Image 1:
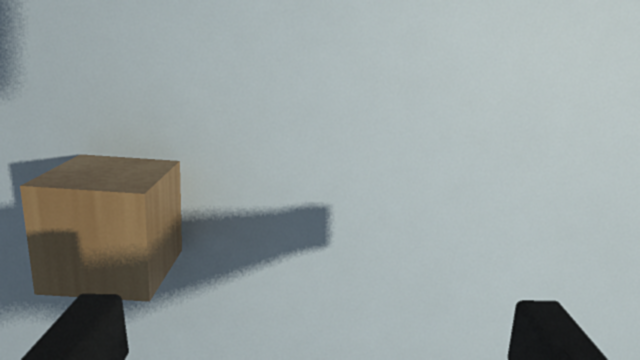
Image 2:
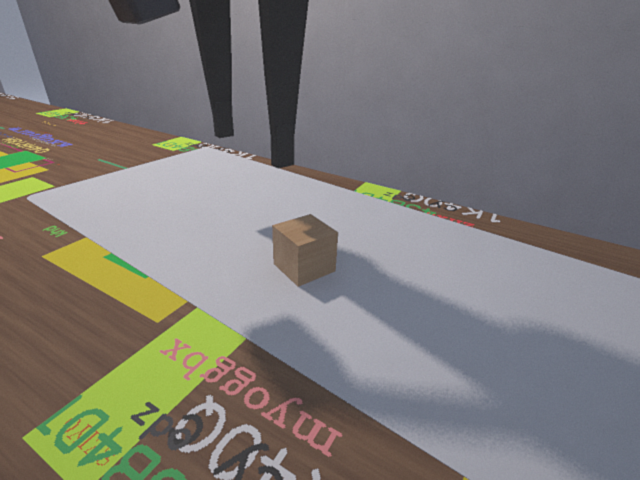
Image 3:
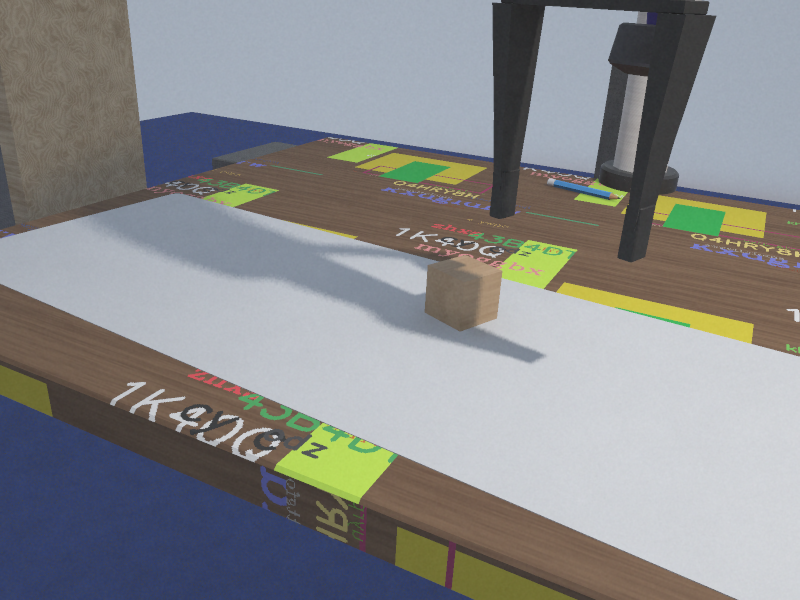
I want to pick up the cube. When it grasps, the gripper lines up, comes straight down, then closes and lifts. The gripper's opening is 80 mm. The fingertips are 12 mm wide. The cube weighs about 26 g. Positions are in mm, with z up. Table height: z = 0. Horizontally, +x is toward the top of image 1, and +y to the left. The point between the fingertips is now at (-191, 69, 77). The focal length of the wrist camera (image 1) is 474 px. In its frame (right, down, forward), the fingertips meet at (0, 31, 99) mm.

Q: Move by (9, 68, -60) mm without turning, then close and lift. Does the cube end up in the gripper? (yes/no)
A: yes
